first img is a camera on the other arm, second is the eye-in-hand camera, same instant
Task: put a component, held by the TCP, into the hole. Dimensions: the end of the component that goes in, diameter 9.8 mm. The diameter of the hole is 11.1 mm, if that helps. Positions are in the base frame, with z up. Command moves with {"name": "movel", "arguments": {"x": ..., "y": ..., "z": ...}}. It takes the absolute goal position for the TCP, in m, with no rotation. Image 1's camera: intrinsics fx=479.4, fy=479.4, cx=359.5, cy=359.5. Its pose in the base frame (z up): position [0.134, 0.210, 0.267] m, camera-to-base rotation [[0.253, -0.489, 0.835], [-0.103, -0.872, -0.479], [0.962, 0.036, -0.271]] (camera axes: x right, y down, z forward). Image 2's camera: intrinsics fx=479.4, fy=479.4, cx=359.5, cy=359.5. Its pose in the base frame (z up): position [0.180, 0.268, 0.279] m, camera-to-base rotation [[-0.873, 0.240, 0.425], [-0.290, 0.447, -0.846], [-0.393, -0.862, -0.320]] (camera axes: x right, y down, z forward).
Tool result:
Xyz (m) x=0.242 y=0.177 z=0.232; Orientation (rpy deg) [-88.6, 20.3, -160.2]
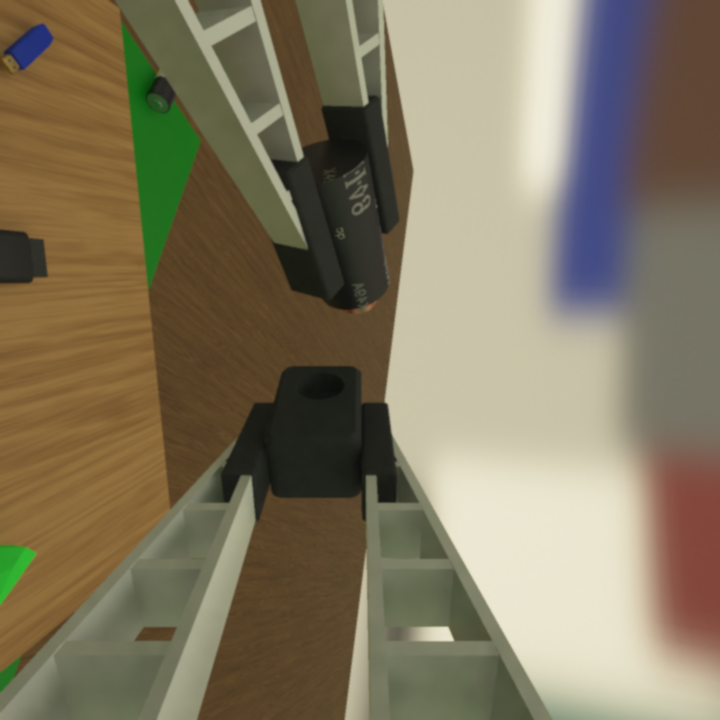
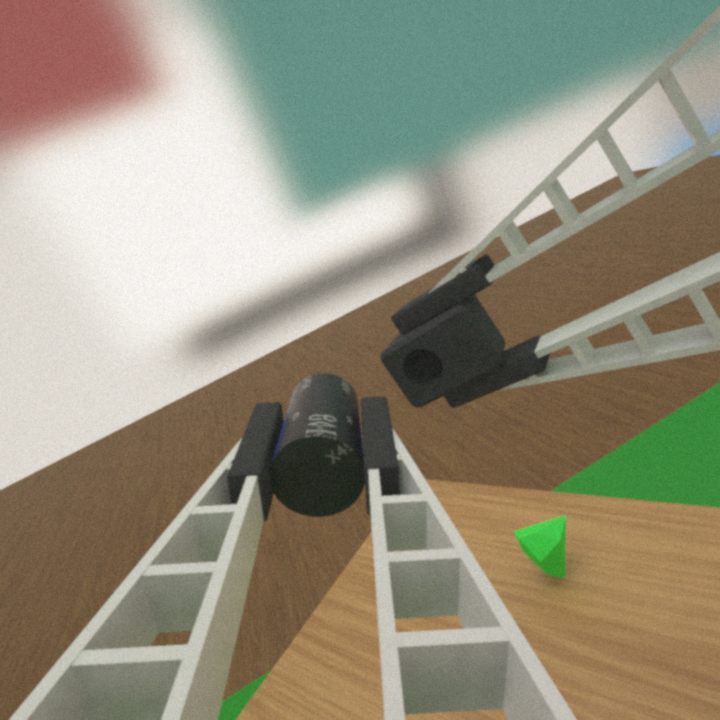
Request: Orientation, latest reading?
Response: [-88.6, 20.3, -160.2]
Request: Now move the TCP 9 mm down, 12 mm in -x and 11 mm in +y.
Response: {"name": "movel", "arguments": {"x": 0.230, "y": 0.188, "z": 0.223}}
